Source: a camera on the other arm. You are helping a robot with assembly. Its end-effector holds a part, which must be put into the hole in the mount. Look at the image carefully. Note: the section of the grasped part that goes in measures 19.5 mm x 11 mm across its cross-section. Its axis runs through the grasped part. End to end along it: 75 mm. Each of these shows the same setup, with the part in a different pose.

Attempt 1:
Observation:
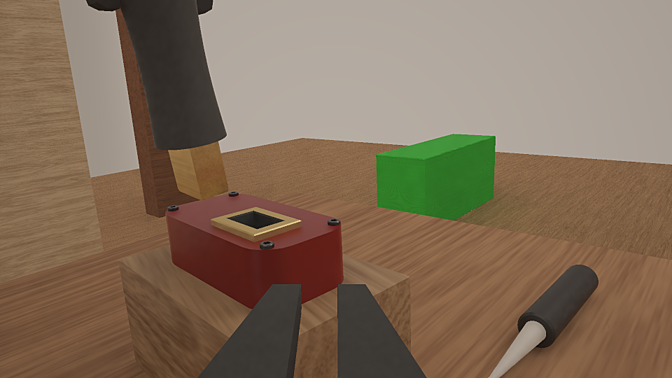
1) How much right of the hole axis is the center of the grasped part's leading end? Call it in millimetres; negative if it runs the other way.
-18
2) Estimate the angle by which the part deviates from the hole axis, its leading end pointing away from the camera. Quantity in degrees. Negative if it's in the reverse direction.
5.0
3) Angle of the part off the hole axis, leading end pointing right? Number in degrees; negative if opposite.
5.7
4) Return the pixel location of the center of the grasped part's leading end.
(203, 191)
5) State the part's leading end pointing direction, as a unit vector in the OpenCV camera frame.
[0.12, 0.93, 0.34]

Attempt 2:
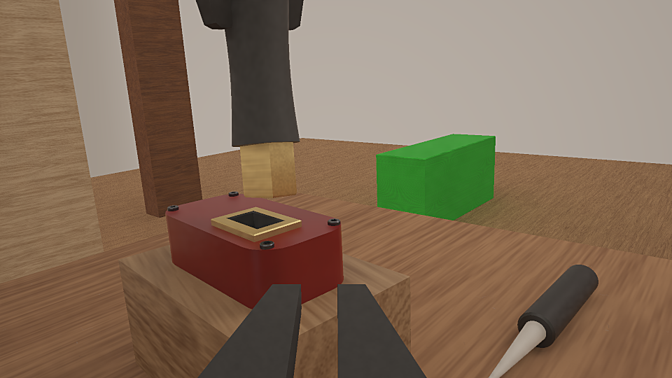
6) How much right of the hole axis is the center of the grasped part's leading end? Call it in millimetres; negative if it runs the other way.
6
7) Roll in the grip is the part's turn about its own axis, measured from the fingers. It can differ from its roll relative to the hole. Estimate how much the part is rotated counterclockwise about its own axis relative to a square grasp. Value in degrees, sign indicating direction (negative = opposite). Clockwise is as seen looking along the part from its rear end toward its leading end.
0.5
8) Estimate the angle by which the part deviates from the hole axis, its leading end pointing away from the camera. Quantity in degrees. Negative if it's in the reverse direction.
-10.4
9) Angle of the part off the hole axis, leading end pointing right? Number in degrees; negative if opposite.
-0.5
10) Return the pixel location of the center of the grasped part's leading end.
(270, 196)
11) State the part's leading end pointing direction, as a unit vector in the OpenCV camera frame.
[0.07, 1.00, 0.06]

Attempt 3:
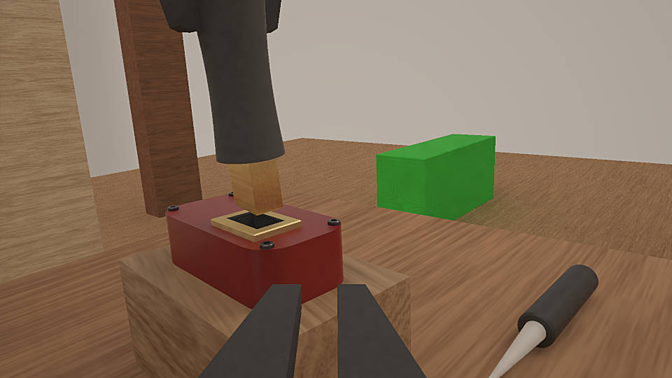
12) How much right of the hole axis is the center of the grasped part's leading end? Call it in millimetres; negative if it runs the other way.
2
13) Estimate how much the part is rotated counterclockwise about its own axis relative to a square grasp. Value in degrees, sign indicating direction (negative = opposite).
-9.0
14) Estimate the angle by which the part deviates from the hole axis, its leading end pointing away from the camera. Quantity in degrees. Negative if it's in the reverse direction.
1.7
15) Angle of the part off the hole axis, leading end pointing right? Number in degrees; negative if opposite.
3.2
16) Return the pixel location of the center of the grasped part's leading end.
(258, 206)
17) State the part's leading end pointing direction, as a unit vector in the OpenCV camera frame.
[0.10, 0.96, 0.28]

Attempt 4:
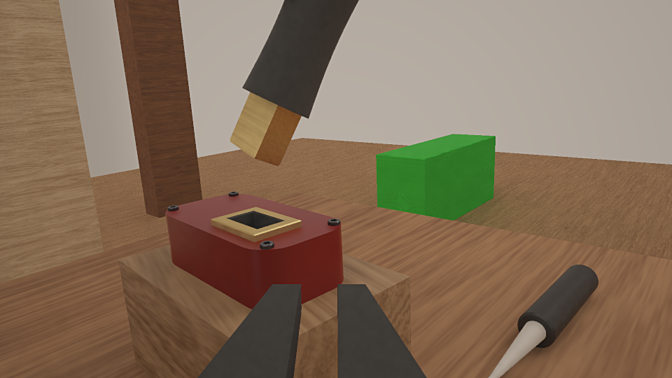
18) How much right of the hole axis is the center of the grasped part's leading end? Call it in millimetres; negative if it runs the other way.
2
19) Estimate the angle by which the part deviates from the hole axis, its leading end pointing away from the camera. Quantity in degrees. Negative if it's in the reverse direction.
-0.2
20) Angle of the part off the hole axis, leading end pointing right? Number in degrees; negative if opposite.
-28.1
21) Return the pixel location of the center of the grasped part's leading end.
(253, 153)
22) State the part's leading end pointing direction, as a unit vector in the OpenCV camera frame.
[-0.42, 0.90, 0.13]

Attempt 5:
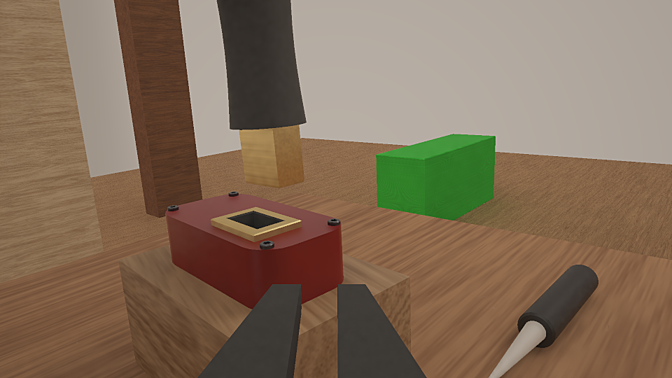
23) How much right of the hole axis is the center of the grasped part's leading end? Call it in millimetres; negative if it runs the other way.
8
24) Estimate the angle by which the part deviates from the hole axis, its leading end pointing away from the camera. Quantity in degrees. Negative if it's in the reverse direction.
-1.2
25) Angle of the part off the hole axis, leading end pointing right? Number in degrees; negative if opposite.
1.7
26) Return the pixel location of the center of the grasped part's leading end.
(274, 182)
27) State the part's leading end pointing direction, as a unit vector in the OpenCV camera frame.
[0.08, 0.97, 0.23]

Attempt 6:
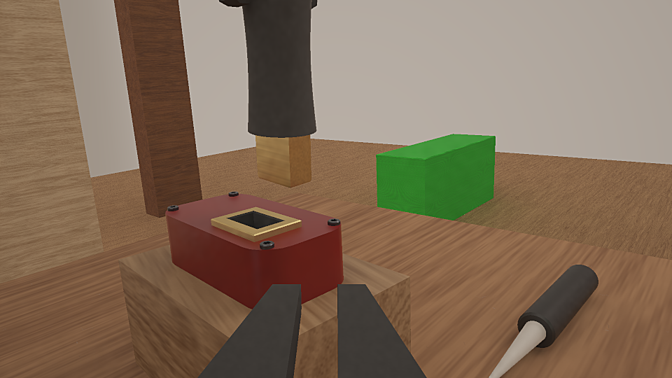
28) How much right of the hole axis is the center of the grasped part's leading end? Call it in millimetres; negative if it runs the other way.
13
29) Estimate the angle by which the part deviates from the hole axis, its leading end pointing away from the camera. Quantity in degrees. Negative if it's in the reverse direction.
5.3
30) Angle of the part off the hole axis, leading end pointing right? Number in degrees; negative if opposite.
-1.6
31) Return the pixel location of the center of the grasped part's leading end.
(284, 179)
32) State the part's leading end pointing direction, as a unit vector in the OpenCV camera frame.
[0.01, 0.95, 0.32]
